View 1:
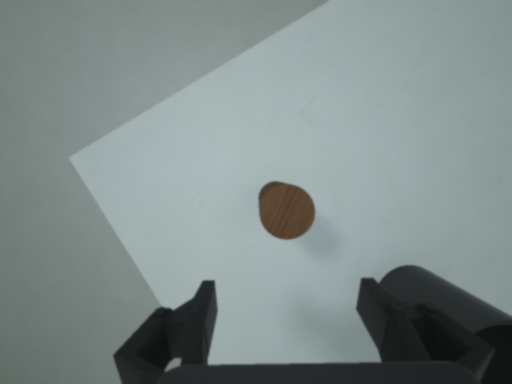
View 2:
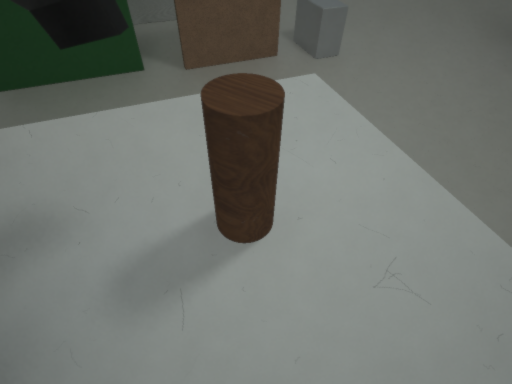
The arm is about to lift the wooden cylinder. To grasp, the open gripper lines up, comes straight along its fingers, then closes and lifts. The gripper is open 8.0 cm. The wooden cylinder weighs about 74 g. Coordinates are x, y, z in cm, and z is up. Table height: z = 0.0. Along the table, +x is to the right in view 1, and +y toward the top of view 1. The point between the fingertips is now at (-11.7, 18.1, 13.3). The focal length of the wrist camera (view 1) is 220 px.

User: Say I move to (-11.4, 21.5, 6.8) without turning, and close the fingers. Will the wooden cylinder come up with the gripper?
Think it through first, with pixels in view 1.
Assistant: Open fingertips: (233, 215) and (327, 213)
Their height above the table: 6.8 cm
Way in: clear.
The fingers overlap it by 3.2 cm from their tips.
Width at the pads: 4.0 cm
Once gripped, the pads press on it head-on.
Weight: about 74 g
Center of mass: (280, 203)
The pads can hold that.
Answer: Yes
